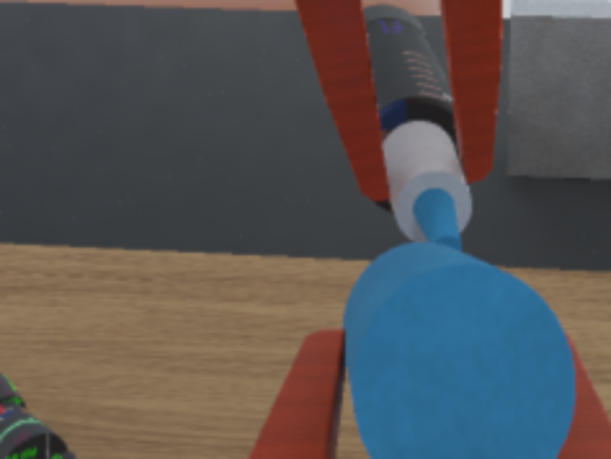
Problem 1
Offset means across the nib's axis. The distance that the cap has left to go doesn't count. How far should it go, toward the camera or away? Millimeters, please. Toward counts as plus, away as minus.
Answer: +1 mm
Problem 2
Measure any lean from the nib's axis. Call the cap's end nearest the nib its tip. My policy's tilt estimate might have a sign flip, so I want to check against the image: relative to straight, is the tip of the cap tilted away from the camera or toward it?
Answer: The tip is tilted away from the camera.
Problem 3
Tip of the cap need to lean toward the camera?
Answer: Yes
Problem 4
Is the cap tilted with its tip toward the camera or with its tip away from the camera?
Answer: It's tilted 23.1° with its tip away from the camera.
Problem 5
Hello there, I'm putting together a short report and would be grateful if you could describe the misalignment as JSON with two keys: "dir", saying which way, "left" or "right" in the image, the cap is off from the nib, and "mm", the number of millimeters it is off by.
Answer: {"dir": "left", "mm": 4}
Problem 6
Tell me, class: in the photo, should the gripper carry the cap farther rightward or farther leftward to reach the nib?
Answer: It should carry it farther rightward.
